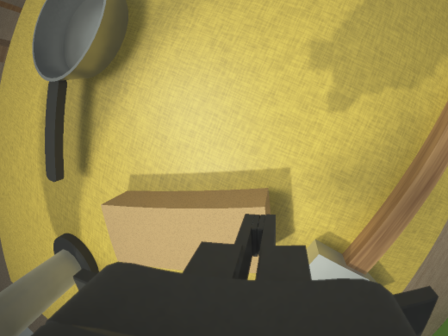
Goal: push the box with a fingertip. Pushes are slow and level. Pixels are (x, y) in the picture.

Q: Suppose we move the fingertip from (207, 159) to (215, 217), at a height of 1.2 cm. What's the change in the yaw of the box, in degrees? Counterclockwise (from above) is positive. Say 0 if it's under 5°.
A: -17
